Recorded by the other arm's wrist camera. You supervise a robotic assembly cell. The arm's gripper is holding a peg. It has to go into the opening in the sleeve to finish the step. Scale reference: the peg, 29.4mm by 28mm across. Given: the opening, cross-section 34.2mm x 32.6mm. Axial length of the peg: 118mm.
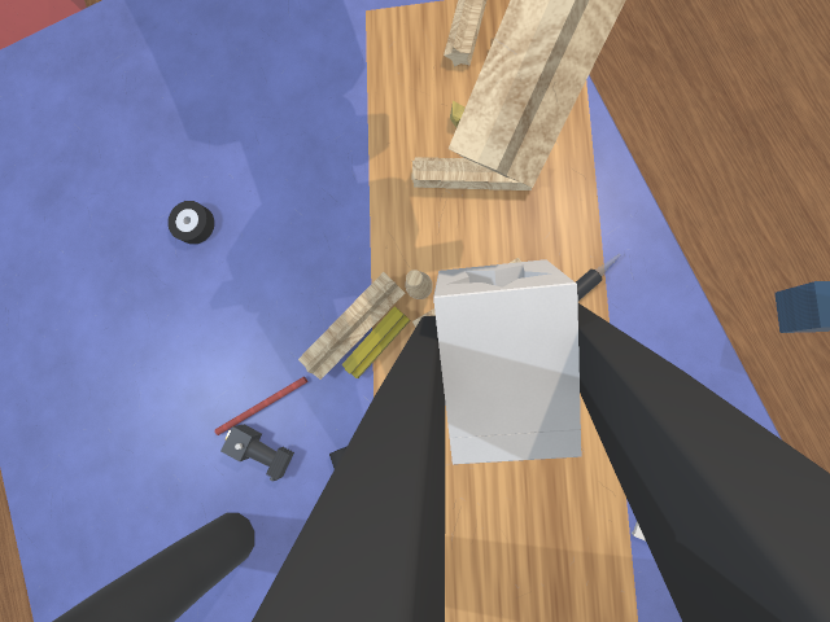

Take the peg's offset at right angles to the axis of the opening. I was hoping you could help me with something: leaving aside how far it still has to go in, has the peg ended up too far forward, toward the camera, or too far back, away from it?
back
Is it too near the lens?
No
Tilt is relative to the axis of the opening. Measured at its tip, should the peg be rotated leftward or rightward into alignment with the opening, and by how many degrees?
Rightward, 30°
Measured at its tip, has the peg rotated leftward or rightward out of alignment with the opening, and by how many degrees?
Leftward, 30°
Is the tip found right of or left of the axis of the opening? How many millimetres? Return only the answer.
0 mm
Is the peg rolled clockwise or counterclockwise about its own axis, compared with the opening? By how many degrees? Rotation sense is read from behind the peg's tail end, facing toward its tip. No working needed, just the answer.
5 deg counterclockwise
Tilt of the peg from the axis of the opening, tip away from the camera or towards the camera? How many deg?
0 deg
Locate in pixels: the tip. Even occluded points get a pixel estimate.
[488, 168]
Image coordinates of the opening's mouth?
[497, 275]
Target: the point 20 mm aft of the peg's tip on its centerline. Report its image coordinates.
[517, 105]
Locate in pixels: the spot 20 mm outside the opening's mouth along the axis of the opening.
[492, 215]
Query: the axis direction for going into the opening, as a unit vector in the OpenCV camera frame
[0.12, 0.96, 0.27]
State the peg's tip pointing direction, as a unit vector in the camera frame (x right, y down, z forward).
[-0.39, 0.86, 0.32]
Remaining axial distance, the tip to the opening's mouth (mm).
35 mm
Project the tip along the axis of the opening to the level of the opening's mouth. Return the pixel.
[496, 273]
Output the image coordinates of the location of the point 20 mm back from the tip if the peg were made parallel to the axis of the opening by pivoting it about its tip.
[483, 100]
